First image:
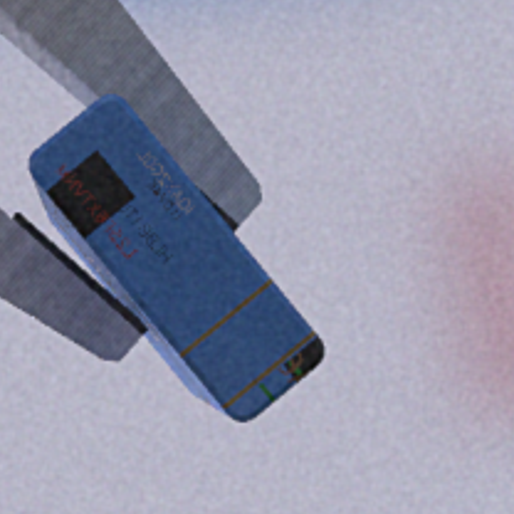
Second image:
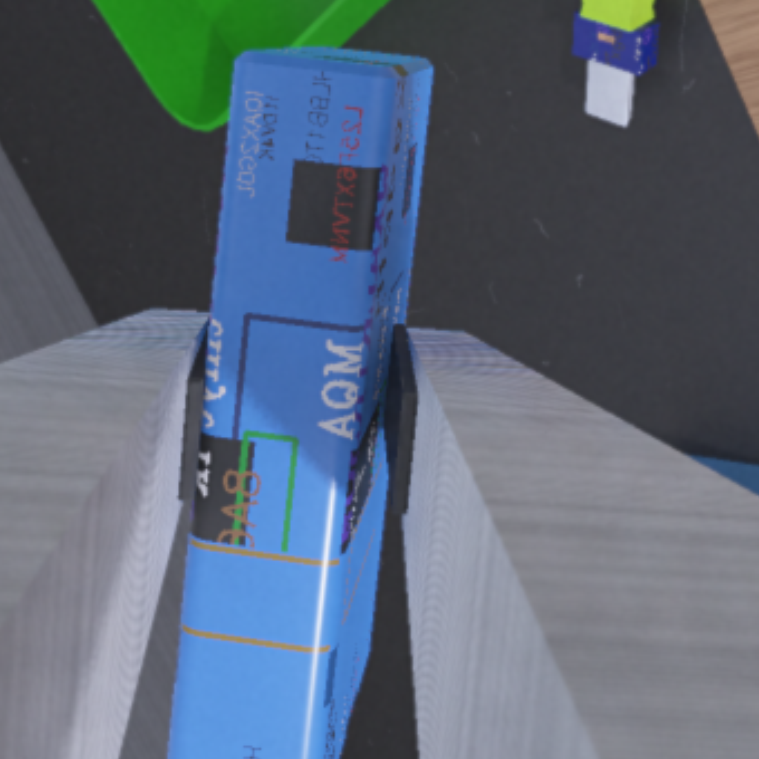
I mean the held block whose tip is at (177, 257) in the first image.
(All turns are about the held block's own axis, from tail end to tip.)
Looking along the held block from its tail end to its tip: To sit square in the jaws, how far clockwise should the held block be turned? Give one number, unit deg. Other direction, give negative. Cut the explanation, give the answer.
+9
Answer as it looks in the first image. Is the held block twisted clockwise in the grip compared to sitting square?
Yes
